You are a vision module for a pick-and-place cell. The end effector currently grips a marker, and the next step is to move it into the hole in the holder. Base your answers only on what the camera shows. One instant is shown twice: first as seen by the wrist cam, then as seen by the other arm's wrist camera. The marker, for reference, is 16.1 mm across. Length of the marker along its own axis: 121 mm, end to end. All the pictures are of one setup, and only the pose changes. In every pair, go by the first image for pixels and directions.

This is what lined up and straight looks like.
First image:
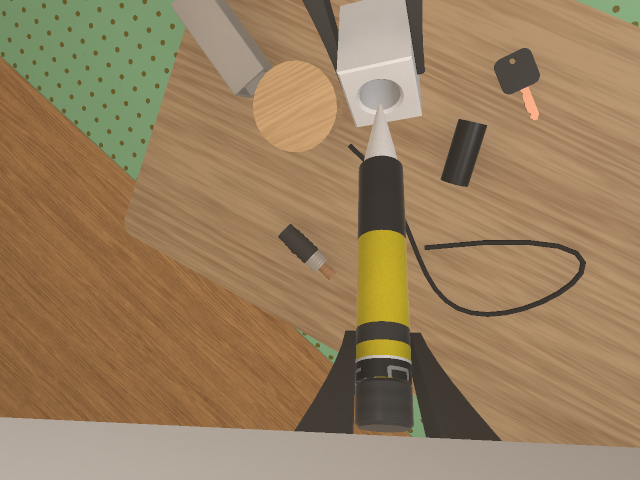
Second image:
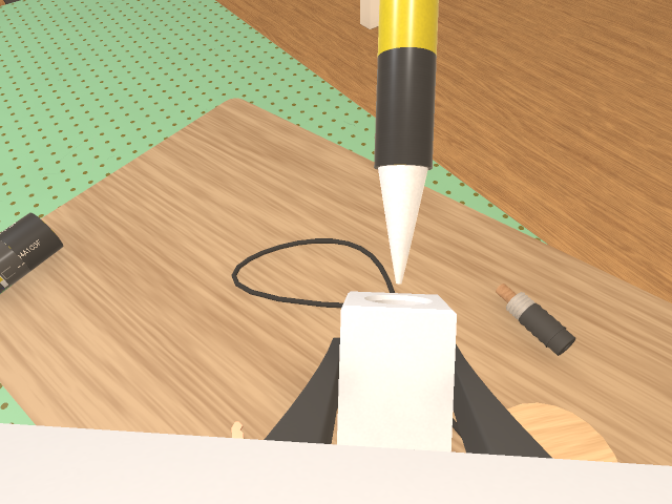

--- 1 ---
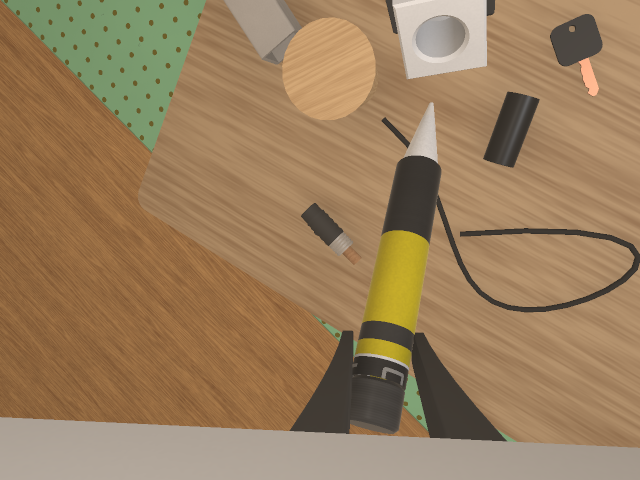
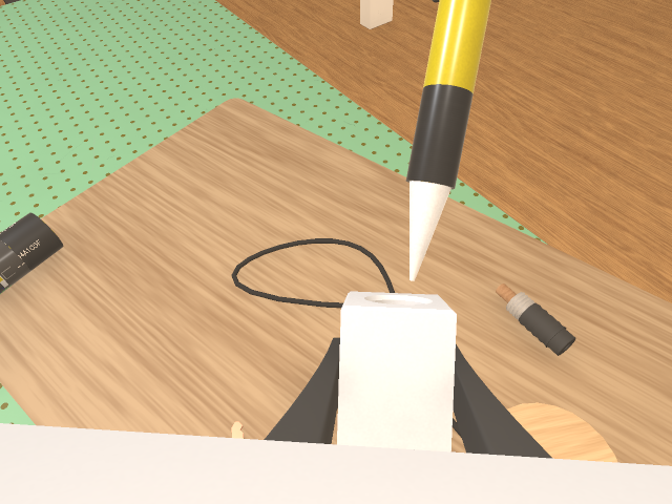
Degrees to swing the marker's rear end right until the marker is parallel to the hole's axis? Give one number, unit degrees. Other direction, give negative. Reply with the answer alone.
9
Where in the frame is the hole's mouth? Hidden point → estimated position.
[440, 40]
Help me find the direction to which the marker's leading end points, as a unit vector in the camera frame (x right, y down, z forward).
[0.25, -0.86, 0.44]

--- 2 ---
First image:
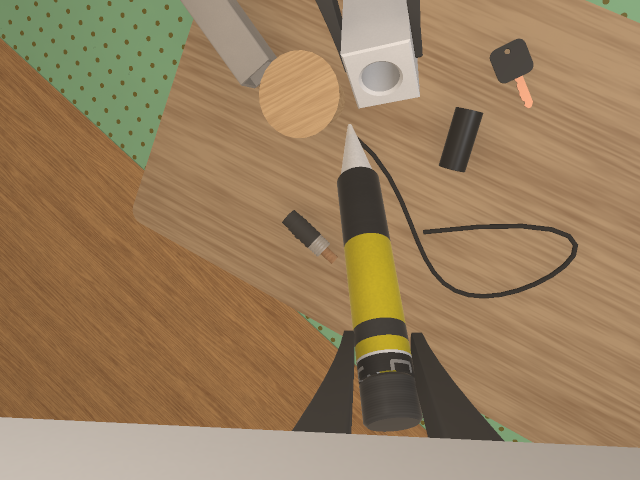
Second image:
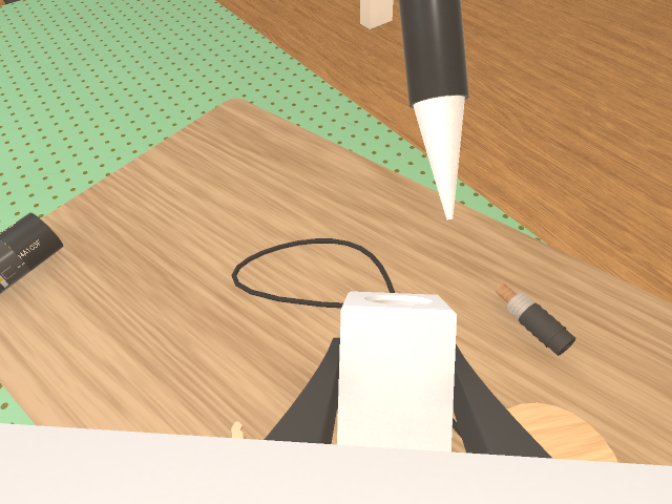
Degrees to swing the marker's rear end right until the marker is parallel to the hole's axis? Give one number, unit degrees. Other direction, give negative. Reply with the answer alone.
-7
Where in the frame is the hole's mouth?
[380, 79]
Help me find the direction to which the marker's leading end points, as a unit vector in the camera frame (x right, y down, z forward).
[-0.06, -0.81, 0.59]

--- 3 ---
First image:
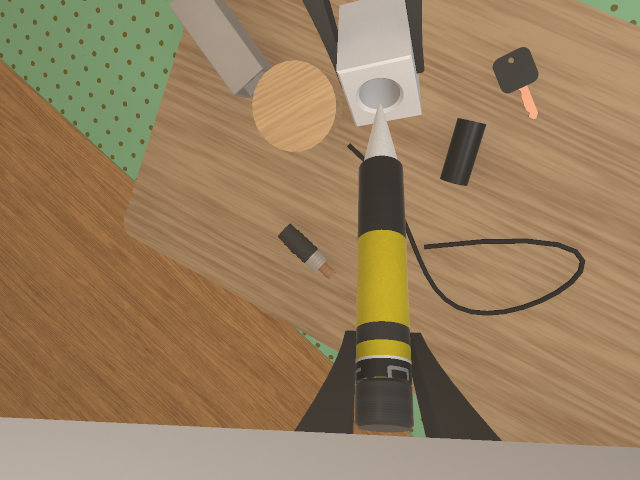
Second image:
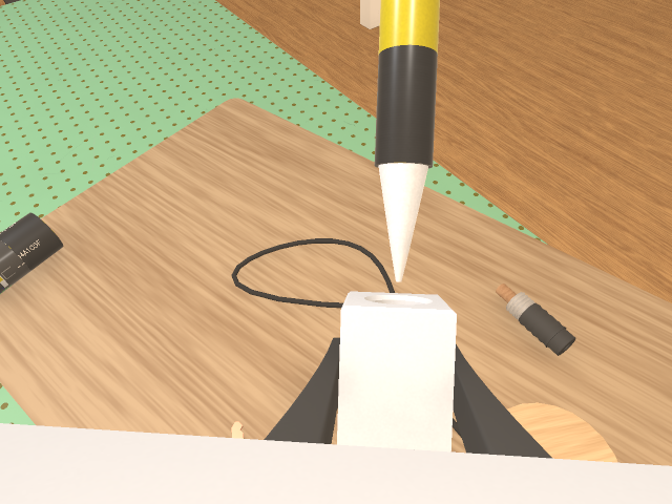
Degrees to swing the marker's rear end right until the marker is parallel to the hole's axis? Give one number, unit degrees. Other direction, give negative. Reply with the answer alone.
0
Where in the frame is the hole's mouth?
[379, 96]
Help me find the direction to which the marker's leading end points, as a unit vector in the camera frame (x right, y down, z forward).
[0.05, -0.87, 0.49]
